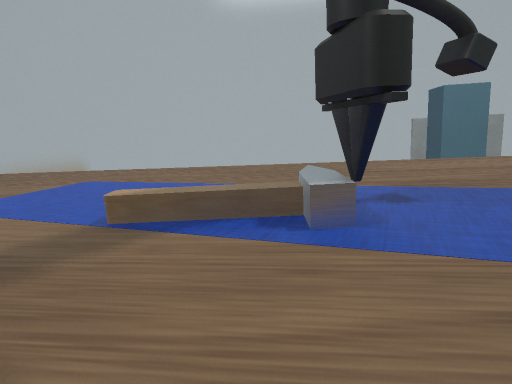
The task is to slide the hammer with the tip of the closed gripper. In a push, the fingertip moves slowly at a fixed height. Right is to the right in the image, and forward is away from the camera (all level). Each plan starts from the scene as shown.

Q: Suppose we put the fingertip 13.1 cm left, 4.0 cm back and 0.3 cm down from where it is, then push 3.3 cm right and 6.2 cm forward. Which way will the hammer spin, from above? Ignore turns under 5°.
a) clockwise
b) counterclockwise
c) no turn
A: a

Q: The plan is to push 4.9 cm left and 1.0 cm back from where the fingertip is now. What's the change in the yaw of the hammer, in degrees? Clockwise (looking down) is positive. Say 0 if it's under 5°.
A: -22

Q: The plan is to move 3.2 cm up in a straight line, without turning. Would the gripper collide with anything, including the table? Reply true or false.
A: false

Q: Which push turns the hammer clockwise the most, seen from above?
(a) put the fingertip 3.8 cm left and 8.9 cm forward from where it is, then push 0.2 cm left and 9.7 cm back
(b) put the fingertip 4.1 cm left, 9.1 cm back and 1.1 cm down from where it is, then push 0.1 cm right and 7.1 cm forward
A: (a)

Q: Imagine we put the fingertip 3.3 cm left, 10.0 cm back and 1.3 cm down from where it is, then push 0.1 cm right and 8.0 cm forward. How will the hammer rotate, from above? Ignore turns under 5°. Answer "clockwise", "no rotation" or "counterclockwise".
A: counterclockwise

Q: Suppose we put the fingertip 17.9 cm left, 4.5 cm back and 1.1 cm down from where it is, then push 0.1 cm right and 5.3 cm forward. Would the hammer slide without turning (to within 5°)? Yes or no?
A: No

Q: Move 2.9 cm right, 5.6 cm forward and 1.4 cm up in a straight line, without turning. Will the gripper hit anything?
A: No

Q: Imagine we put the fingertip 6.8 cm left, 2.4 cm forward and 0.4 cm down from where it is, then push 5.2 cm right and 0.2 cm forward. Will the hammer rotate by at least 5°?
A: Yes

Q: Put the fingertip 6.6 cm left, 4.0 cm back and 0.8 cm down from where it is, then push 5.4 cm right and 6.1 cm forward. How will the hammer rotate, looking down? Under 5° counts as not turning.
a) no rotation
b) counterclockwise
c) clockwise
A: c

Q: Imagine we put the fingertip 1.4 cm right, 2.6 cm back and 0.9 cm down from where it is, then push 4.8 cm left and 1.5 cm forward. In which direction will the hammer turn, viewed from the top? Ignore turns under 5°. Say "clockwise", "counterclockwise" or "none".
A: counterclockwise
